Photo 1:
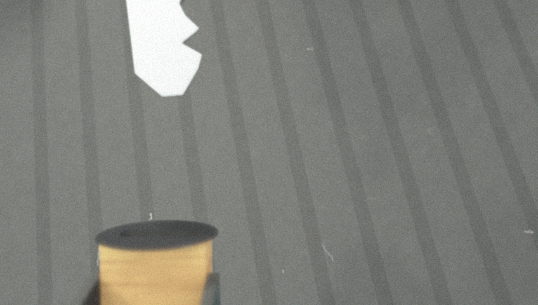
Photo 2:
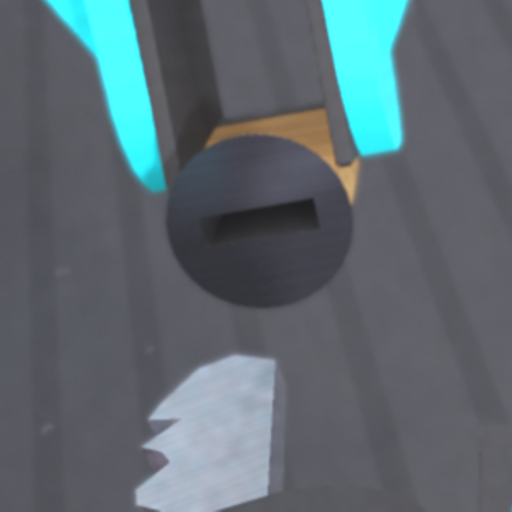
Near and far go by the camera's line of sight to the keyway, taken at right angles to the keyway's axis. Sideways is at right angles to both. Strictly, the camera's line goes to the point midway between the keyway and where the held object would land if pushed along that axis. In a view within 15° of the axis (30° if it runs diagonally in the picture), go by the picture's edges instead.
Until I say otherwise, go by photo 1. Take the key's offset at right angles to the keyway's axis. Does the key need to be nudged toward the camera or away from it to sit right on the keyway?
Toward it
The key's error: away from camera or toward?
Away from the camera.
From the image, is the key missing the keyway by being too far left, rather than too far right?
No
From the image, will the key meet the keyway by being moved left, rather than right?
Yes
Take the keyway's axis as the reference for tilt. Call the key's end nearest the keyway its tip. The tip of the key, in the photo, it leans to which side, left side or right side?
right
